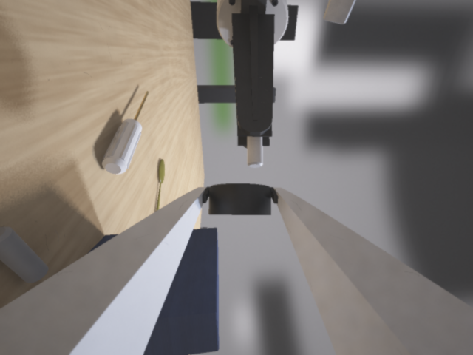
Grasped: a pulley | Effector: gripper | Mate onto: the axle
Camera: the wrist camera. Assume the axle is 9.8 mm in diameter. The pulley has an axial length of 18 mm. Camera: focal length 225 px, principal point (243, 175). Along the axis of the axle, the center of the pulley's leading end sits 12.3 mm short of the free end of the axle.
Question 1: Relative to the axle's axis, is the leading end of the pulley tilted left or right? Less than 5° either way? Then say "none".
none

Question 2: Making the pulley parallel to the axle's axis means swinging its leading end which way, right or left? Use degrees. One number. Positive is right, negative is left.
-0.3

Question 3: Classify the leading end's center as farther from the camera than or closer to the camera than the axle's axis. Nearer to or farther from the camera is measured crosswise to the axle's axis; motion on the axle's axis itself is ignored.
farther

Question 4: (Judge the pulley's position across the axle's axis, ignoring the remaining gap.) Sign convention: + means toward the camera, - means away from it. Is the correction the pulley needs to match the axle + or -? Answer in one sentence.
The correction is +.

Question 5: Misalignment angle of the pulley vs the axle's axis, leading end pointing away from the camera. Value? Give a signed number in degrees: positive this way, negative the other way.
-4.8

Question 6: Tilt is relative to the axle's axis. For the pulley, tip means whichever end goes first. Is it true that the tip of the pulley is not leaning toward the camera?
No

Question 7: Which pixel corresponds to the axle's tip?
(255, 166)

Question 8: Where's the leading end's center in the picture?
(240, 187)

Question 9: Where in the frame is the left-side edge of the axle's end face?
(249, 166)

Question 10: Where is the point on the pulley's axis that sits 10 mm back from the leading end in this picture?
(240, 202)

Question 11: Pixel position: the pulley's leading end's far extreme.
(241, 190)

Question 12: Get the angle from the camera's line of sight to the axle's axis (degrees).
73.4

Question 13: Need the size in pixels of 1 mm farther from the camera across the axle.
0.5

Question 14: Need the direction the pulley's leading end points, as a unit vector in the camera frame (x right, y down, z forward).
[0.01, -0.99, 0.16]

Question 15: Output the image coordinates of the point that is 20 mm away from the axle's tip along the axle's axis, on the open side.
(255, 197)

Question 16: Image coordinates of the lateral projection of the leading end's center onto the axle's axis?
(255, 185)

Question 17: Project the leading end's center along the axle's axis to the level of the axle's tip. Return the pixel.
(240, 168)
